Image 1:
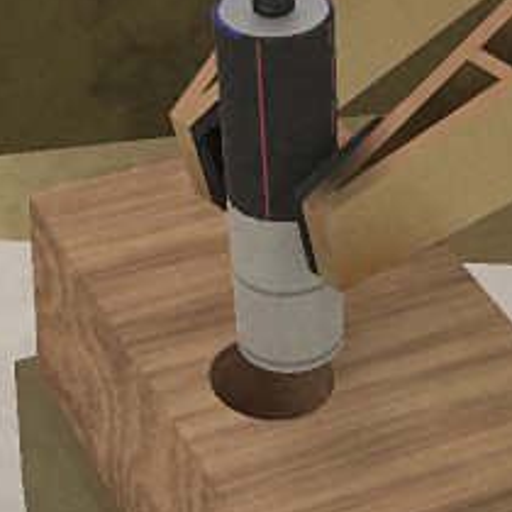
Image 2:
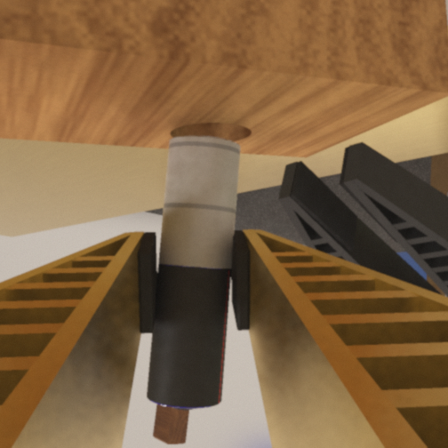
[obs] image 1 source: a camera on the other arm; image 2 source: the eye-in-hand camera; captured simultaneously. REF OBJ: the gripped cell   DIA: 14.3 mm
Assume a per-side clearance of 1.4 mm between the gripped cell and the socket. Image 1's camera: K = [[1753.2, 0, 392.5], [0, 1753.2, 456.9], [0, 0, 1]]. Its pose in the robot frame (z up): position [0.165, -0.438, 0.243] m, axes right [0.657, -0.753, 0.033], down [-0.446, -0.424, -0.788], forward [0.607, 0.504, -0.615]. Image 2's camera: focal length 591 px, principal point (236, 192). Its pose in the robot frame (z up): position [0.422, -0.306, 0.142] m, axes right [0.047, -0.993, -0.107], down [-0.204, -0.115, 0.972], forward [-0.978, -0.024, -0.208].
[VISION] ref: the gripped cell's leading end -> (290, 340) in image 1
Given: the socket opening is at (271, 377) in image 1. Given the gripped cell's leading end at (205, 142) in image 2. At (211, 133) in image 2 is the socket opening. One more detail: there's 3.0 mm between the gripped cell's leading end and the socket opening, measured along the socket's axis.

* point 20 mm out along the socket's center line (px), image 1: (280, 261)
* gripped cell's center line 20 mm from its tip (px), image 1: (284, 220)
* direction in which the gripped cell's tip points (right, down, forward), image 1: [0.00, 0.73, 0.69]
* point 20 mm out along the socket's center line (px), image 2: (213, 229)
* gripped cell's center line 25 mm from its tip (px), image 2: (194, 268)
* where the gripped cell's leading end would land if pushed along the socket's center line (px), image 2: (204, 127)
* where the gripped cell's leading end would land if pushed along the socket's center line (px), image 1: (289, 356)
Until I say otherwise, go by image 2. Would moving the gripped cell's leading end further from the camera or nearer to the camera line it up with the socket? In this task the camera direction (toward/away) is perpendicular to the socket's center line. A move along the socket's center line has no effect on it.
further
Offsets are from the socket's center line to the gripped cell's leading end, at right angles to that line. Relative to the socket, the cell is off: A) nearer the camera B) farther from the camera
A
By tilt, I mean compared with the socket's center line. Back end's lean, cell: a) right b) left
b
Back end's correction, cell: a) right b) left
a
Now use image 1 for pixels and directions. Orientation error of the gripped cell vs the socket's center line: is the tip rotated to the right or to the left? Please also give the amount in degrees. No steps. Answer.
right, 6°
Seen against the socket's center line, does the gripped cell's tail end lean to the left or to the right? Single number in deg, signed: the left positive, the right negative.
6
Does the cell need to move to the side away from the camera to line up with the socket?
No
